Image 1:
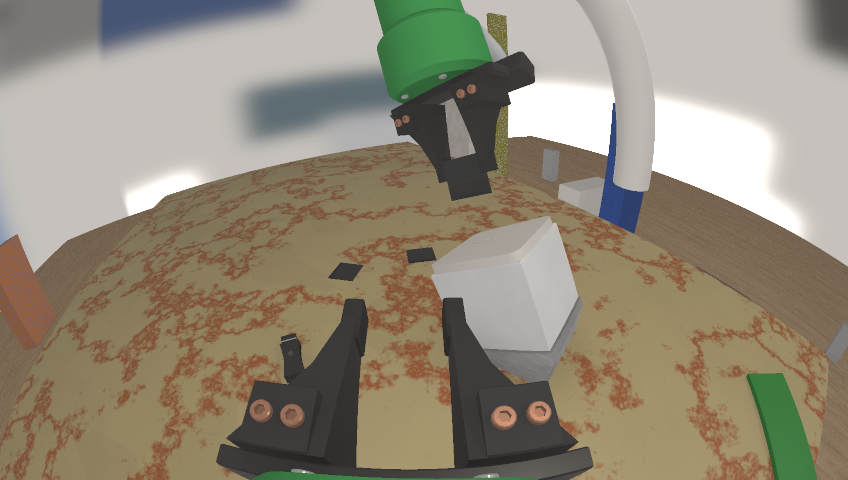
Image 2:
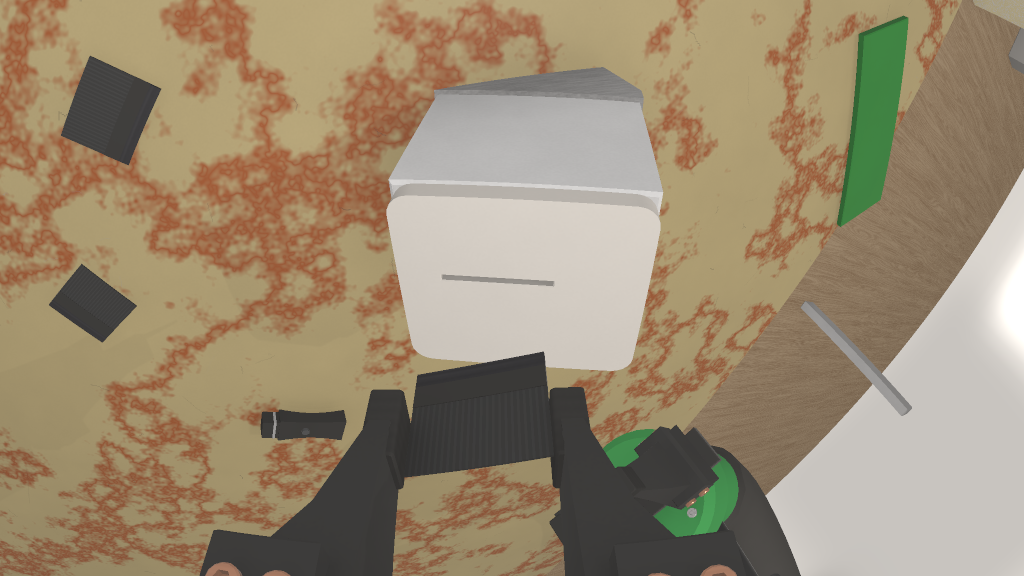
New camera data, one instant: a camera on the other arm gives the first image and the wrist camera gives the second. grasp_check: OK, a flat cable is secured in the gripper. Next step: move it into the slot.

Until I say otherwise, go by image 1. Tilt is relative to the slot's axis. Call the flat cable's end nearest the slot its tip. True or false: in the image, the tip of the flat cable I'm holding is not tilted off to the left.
False
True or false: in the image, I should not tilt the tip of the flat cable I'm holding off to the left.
True
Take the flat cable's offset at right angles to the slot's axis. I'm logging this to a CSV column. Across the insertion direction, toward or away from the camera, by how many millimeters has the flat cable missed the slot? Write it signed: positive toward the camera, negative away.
-1.7
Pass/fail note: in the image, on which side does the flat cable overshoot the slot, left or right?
Right
